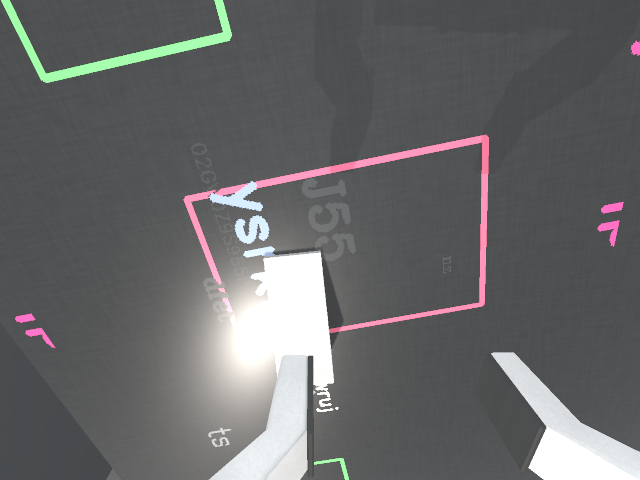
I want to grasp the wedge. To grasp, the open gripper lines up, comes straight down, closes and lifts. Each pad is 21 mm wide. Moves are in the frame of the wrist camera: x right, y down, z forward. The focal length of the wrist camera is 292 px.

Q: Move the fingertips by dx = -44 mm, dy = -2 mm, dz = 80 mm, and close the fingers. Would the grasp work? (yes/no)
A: yes

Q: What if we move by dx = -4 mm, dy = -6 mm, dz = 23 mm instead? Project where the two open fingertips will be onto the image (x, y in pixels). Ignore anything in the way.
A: (306, 338) and (444, 336)

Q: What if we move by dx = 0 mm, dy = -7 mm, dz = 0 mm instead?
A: (313, 358) and (479, 356)

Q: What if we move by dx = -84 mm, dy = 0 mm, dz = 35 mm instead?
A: (147, 343) and (276, 342)

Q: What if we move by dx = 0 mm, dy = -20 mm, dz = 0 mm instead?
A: (313, 324) and (479, 322)

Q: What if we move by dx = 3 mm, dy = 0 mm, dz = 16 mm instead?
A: (321, 358) and (466, 356)

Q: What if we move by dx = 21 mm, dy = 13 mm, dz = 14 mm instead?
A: (361, 390) and (508, 387)

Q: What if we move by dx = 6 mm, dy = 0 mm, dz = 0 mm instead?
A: (328, 375) and (494, 373)
